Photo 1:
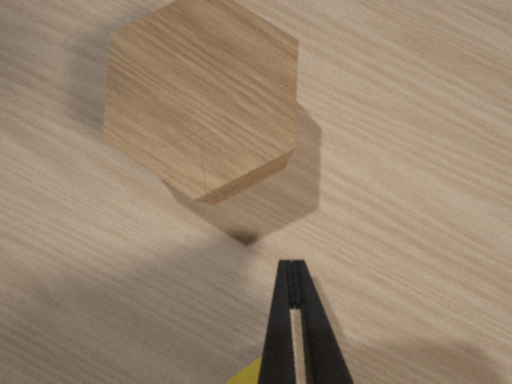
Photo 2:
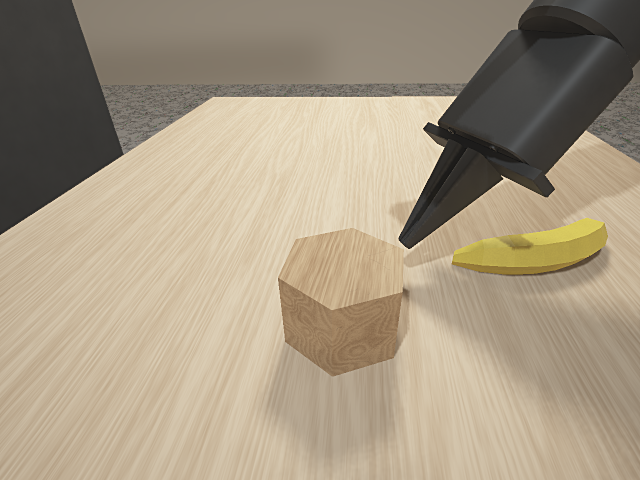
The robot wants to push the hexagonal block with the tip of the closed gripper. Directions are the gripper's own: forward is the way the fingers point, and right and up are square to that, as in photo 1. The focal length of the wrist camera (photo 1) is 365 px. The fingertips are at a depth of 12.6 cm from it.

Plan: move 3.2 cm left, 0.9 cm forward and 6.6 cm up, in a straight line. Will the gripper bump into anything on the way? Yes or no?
Yes
